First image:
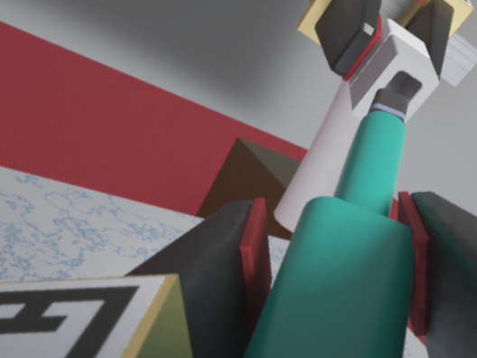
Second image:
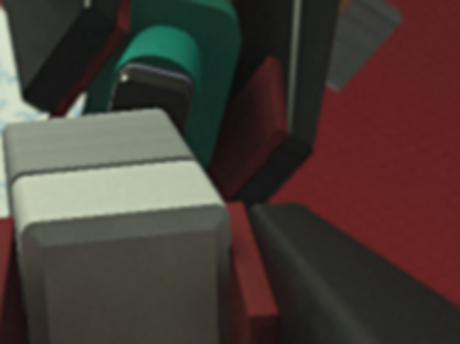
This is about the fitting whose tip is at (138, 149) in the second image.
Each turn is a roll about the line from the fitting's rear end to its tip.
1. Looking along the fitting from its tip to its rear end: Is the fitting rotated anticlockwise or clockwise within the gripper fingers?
anticlockwise

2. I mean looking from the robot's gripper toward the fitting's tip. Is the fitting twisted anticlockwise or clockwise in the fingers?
clockwise

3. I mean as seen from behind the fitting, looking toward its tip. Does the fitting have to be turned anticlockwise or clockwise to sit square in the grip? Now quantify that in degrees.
20 degrees anticlockwise

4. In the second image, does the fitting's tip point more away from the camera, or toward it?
toward
